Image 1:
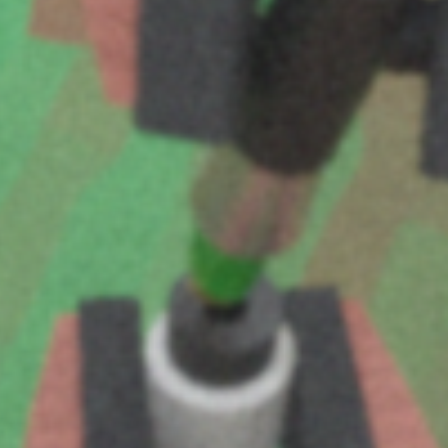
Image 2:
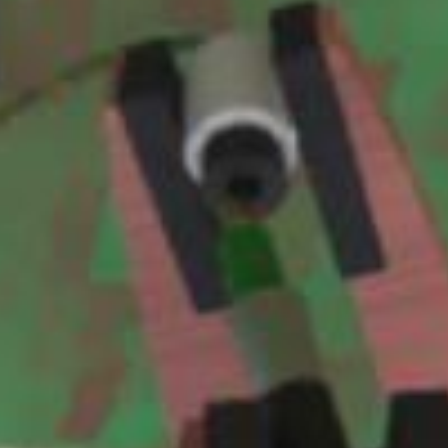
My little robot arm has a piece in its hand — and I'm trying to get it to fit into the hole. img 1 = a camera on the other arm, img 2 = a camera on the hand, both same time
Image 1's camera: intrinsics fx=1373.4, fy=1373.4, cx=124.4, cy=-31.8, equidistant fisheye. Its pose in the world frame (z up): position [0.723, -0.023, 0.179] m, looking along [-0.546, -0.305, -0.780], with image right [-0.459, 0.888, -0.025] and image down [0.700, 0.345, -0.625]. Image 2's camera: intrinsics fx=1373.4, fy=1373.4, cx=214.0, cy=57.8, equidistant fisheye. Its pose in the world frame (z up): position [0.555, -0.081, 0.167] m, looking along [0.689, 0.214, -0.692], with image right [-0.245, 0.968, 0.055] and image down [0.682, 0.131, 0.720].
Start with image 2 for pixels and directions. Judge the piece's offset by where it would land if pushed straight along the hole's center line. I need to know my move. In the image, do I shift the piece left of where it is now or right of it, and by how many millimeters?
Right of it, 1.2 mm

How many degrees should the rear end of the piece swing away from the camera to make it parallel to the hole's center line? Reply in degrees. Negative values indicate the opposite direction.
-12

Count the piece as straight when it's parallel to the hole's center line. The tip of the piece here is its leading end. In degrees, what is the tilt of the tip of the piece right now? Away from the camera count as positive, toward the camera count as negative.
-12°

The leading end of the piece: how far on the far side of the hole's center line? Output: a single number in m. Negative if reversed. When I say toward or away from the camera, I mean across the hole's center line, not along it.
+0.0003
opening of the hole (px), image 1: (225, 305)
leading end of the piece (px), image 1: (212, 285)
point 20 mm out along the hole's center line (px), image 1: (240, 150)
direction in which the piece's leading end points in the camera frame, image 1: [-0.14, 0.61, 0.78]
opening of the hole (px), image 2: (244, 188)
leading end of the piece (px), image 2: (235, 208)
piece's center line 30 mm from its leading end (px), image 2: (300, 428)
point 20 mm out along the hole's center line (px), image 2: (254, 307)
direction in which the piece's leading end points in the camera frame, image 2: [-0.22, -0.68, 0.70]
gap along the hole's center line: 0.0031 m
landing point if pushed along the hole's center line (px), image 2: (233, 191)
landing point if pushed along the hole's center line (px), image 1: (210, 306)

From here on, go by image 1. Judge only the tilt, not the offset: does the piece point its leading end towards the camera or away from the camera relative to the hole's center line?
away

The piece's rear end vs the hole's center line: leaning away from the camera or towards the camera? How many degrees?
towards, 12°
